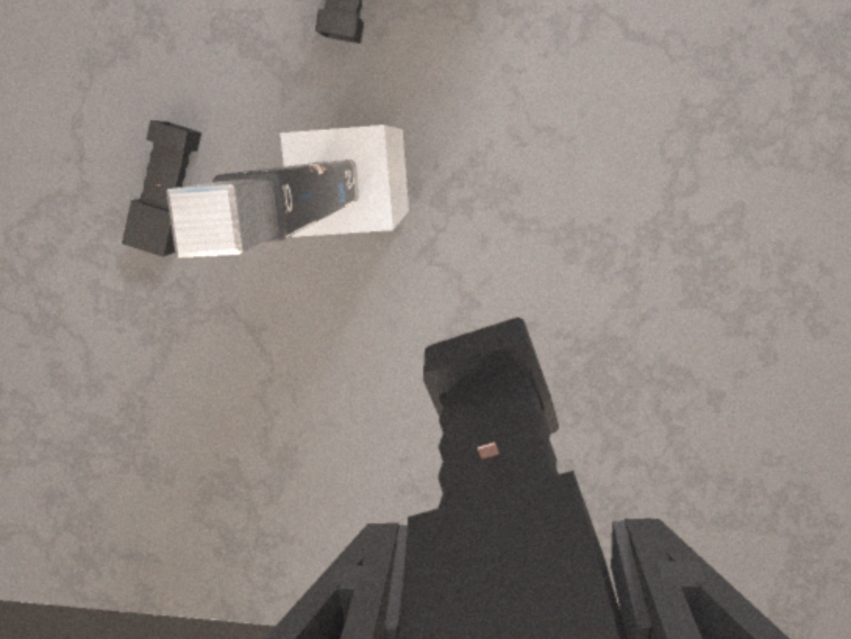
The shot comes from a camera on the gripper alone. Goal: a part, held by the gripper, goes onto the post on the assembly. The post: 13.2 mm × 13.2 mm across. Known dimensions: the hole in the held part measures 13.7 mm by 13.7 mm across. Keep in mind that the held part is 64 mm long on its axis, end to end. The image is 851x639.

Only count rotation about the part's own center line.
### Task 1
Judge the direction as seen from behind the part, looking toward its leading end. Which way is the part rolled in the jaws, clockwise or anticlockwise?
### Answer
anticlockwise
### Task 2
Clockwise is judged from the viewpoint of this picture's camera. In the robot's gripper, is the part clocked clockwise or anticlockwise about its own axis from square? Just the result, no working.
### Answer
anticlockwise
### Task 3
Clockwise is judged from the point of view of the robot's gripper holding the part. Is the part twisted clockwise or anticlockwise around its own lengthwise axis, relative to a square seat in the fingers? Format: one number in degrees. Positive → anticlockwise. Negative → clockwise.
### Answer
15
